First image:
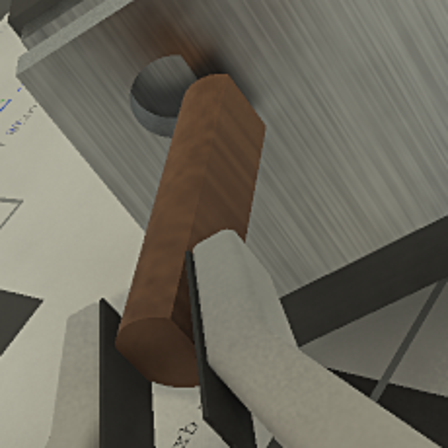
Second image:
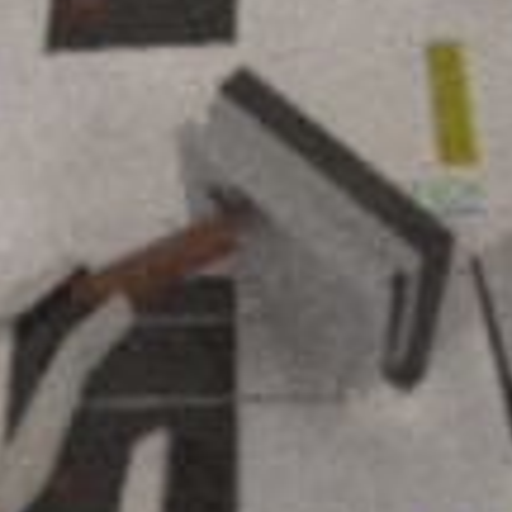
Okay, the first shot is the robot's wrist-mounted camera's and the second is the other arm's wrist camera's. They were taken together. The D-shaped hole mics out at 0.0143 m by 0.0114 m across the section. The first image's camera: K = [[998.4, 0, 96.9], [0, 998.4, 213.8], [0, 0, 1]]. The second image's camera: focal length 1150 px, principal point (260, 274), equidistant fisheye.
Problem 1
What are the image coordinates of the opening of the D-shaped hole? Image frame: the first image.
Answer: (176, 97)
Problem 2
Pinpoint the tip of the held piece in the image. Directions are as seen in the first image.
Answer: (225, 109)
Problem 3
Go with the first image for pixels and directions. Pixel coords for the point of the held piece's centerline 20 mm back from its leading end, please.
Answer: (204, 201)
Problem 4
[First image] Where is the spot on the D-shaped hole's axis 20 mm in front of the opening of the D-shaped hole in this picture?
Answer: (185, 168)
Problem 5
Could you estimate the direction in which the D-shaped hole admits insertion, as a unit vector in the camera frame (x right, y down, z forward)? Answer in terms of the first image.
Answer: [0.01, -0.58, 0.82]
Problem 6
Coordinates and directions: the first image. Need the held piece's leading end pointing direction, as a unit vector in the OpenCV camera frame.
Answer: [0.23, -0.69, 0.68]
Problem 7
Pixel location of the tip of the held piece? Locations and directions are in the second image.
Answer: (230, 231)
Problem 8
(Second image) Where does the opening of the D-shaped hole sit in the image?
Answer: (223, 204)
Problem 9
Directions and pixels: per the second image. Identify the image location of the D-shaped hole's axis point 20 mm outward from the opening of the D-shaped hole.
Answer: (169, 249)
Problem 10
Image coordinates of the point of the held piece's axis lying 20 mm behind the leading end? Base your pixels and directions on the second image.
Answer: (165, 263)
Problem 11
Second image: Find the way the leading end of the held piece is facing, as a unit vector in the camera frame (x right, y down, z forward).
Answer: [0.88, -0.44, 0.17]
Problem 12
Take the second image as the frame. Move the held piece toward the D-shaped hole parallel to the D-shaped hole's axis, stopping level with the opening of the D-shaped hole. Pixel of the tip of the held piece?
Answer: (238, 224)
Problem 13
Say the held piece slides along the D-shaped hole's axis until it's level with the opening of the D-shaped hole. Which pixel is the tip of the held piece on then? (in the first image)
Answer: (224, 100)
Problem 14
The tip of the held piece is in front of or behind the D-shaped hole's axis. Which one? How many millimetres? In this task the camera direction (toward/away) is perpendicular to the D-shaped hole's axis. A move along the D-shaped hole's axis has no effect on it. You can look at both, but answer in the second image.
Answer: 2 mm behind
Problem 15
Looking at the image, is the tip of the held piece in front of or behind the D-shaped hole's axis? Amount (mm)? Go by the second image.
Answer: 2 mm behind
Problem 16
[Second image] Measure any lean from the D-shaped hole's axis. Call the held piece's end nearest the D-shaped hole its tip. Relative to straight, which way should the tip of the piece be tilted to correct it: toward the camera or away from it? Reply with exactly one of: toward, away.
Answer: away
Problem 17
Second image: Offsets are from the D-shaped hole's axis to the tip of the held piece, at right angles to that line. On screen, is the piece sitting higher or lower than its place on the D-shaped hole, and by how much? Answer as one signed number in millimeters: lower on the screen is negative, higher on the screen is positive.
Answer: -7 mm
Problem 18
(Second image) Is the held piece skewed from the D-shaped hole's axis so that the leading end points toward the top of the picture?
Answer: no
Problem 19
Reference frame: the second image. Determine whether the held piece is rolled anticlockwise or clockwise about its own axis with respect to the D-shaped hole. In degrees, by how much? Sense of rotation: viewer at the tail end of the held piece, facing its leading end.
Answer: 2 degrees anticlockwise
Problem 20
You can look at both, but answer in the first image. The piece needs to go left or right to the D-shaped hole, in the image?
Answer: Left
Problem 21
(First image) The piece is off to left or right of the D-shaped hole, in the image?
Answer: Right
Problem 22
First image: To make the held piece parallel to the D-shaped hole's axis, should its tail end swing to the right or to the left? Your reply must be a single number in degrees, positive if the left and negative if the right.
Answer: -15
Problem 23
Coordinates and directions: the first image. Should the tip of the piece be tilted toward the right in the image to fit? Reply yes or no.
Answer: no
